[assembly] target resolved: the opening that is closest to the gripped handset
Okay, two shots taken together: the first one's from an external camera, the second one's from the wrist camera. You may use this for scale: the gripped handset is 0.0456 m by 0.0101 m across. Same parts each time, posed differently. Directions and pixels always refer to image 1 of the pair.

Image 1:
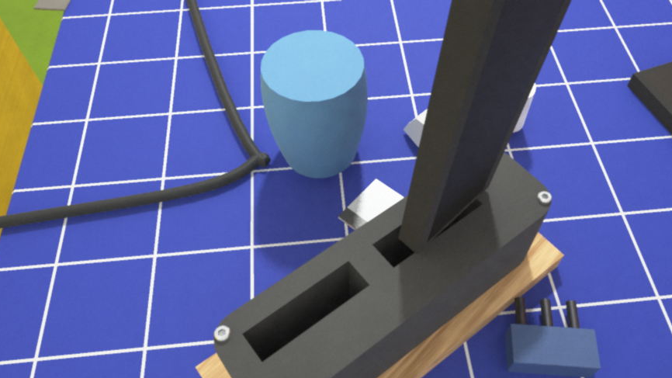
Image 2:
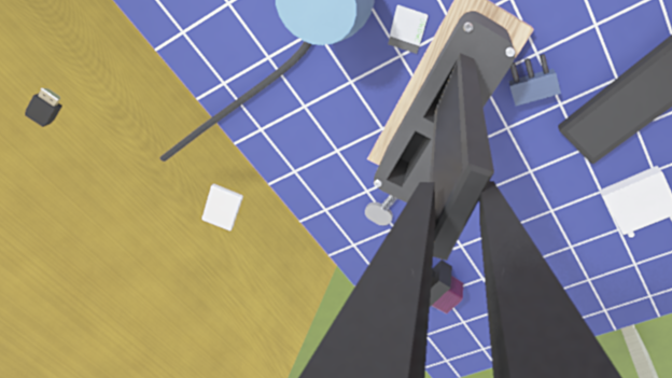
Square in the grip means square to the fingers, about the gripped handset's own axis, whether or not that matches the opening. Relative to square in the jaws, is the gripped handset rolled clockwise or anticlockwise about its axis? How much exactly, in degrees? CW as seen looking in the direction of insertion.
23° clockwise
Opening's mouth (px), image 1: (428, 223)
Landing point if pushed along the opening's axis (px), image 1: (444, 214)
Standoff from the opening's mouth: 0.6 mm

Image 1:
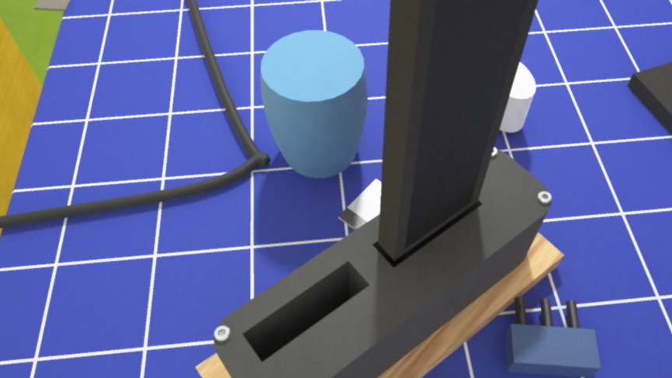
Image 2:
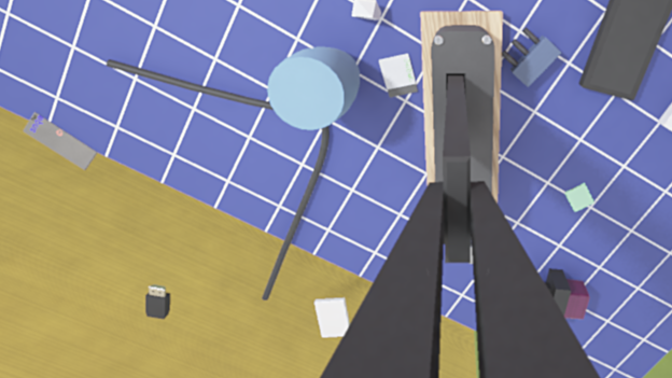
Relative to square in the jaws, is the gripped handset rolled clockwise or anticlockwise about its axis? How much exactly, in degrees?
0°
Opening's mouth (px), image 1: (428, 223)
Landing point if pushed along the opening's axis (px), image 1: (428, 223)
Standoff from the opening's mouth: 0.2 mm
